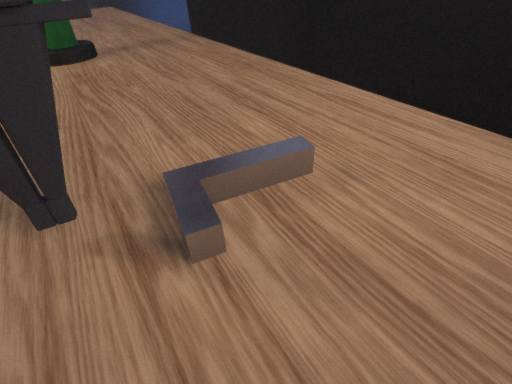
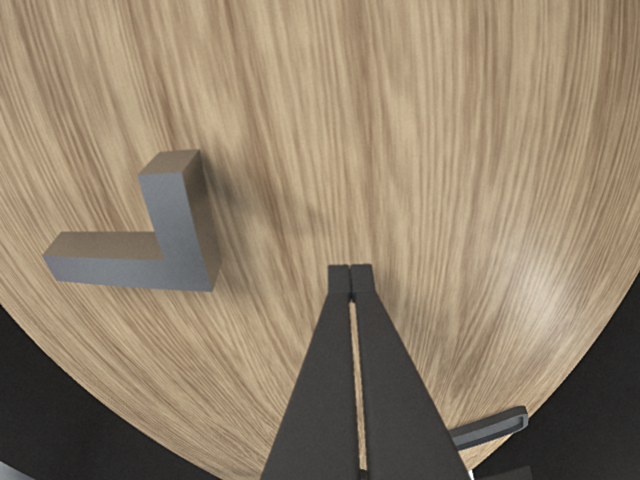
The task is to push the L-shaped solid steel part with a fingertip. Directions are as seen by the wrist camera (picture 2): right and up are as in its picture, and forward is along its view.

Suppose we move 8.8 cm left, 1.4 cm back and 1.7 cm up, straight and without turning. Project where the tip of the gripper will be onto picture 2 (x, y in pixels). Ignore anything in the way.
[134, 228]

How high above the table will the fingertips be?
1.1 cm

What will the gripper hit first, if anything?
The L-shaped solid steel part

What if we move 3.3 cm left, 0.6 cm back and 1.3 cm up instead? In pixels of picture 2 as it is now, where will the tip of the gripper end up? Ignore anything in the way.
[267, 237]

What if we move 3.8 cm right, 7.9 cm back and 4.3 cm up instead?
[549, 102]

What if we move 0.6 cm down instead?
[349, 284]

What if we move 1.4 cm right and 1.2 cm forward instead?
[378, 267]
